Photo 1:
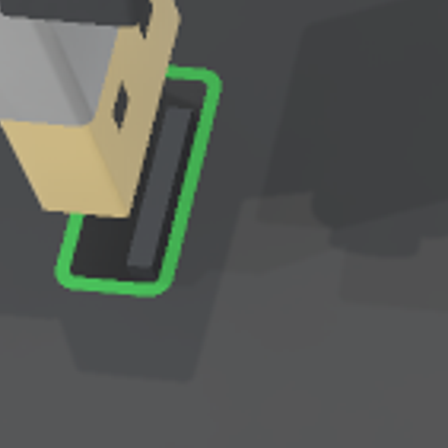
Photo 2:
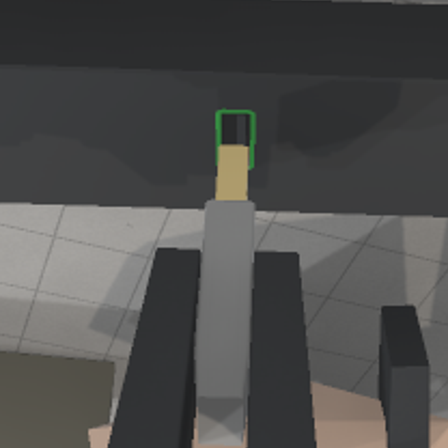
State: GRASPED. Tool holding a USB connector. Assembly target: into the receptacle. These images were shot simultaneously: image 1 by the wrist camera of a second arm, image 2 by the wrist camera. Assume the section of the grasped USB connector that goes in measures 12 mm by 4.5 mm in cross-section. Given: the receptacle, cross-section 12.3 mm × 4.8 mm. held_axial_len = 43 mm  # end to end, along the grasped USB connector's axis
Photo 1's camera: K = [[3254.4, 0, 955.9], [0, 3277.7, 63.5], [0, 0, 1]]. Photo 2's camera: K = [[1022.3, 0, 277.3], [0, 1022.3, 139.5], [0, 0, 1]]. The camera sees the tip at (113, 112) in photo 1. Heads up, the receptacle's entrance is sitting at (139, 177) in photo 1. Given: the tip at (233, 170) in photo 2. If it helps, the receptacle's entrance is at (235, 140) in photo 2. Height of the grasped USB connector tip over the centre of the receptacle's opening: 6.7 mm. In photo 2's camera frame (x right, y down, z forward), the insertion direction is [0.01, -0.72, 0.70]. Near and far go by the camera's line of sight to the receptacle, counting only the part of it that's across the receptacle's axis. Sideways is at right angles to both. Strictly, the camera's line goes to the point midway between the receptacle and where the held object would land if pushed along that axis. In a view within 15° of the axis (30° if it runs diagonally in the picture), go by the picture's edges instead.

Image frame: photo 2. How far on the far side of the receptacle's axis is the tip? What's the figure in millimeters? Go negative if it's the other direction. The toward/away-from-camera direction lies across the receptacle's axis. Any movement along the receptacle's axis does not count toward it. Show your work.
Photo 2: tip at (233, 170), receptacle at (235, 140)
Photo 1: tip at (113, 112), receptacle at (139, 177)
Let g be the gap along the axis, d the offset away from photo 2's camera, and s the offset to the right in photo 2
s ≈ 0.0 mm
In photo 2 it looks 4.8 mm out along the axis: 0.72 g + 0.7 d = 4.8
In photo 1 it looks 3.6 mm out along the axis: 0.52 g - 0.7 d - 0.49 s = 3.6
Solving: g = 6.8 mm, d = -0.1 mm
Answer: -0.1
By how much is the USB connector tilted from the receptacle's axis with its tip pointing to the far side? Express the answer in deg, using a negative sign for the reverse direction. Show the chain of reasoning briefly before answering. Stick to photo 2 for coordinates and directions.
If it were straight, the USB connector would be seen about 48° from end-on
It's seen about 48° from end-on
Its tail end leans 48 - 48 = 0°
Answer: 0
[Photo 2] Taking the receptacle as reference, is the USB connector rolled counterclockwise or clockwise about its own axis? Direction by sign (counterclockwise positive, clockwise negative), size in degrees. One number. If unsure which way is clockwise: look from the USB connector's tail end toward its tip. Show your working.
Across its tip, its midline runs from (219, 170) to (248, 171)
Matched to the receptacle, that would run from (219, 170) to (248, 171)
So it's rolled about 0°
Answer: 0
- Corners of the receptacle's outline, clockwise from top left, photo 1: (122, 73), (209, 81), (157, 285), (67, 276)
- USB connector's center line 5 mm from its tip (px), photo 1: (91, 63)
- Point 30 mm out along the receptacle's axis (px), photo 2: (226, 293)
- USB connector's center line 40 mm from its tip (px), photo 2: (221, 401)
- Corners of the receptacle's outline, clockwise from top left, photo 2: (220, 112), (250, 113), (249, 166), (220, 165)
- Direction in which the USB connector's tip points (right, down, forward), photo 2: [0.01, -0.72, 0.69]
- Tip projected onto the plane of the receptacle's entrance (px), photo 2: (235, 139)
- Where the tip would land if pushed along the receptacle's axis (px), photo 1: (140, 176)
